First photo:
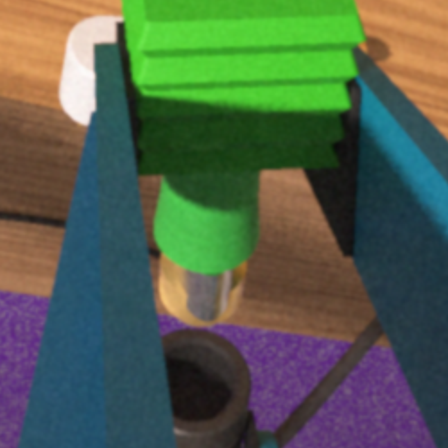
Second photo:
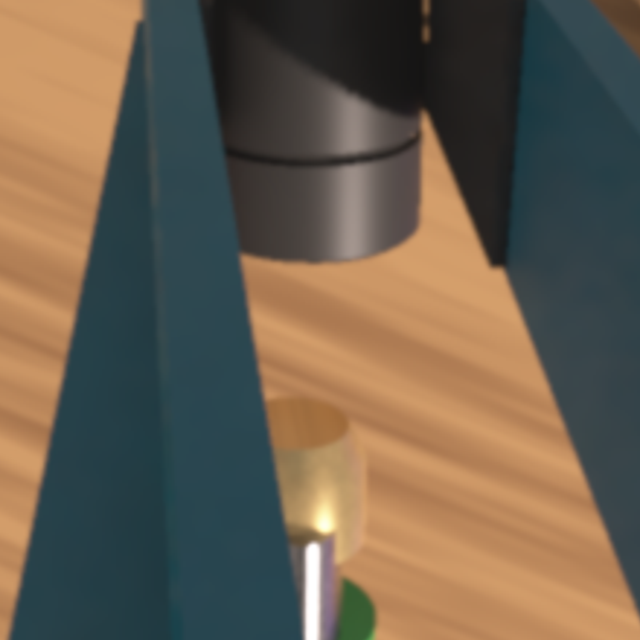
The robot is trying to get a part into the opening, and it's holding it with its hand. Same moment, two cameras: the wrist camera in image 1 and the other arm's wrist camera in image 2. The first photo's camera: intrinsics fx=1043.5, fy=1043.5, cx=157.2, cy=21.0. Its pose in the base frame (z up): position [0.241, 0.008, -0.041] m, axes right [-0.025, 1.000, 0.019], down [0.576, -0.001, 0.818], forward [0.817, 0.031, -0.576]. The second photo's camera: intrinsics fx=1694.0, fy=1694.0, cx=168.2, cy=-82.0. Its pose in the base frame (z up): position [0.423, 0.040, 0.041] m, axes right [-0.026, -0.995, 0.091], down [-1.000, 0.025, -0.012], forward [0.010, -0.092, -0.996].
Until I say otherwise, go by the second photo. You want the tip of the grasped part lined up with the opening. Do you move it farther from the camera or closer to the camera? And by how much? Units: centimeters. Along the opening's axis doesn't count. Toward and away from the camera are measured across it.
0.2 cm closer

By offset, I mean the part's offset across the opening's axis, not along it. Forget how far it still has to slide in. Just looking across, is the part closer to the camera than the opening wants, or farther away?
farther away
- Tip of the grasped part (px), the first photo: (200,299)
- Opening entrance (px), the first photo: (193,378)
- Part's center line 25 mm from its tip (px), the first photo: (210,188)
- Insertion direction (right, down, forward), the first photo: [-0.02, 0.73, 0.68]
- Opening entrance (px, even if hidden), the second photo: (304,220)
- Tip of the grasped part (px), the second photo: (294,422)
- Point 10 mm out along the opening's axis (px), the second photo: (303,342)
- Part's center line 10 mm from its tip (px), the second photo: (293,536)
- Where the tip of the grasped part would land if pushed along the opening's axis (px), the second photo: (296,209)
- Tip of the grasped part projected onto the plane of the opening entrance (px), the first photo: (194,365)
